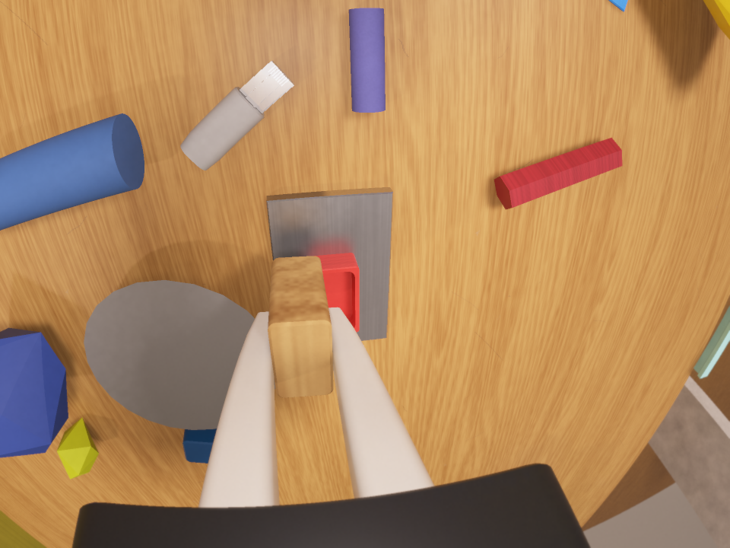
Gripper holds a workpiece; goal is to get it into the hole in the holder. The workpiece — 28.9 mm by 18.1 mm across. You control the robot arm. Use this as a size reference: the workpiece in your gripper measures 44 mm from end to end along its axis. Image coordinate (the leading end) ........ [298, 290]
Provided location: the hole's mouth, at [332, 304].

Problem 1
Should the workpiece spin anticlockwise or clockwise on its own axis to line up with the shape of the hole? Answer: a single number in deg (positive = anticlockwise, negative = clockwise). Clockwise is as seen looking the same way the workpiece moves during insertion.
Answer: +2
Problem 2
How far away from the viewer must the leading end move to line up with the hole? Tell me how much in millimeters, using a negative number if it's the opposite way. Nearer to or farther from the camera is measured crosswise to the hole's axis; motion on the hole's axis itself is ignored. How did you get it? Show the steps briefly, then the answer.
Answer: Leading end at [298, 290], hole at [332, 304]
Gap along the axis ≈ 2.2 mm
Pushed straight in, it lands at [297, 286]
Its miss has a component of 22.4 px toward the viewer
Scale that way ≈ 2.08 px/mm
Offset = 22.4 / 2.08 = 10.8 mm
Answer: +10.8
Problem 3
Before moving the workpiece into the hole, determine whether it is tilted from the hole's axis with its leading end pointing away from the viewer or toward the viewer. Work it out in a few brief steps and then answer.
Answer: Leading end at [298, 290]
30 mm back along its center line: [300, 335]
If it were straight, that would be at [303, 340]
The difference has a component of 5.1 px toward the viewer
At about 2.36 px/mm, that's 5.1 / 2.36 = 2.2 mm
Its back end leans asin(2.2 / 30) = 4° that way, so its leading end points away from the viewer
Answer: away
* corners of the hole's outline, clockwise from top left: [306, 275], [354, 270], [355, 330], [311, 334]
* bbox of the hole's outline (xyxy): [306, 270, 355, 334]
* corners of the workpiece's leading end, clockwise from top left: [274, 259], [318, 256], [320, 318], [279, 320]
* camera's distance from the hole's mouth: 16.7 cm
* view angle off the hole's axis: 36°
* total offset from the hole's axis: 16.5 mm
